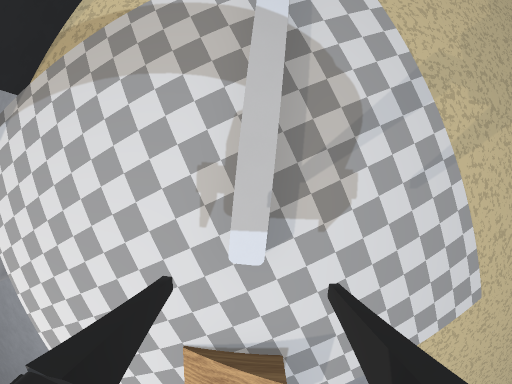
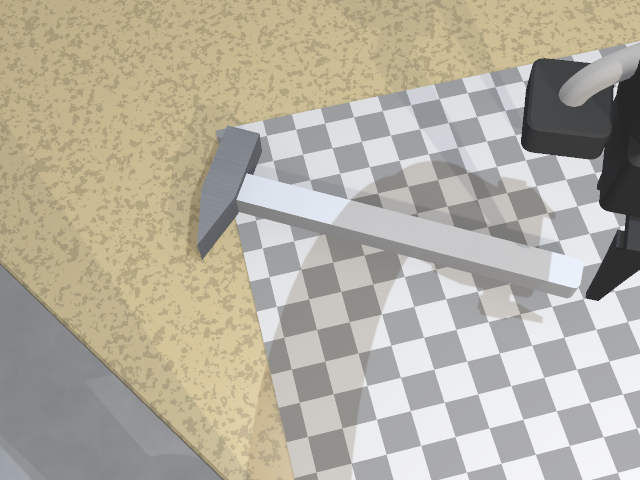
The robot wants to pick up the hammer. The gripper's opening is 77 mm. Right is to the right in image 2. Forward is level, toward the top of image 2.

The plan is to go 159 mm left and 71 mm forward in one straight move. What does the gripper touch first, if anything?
Nothing
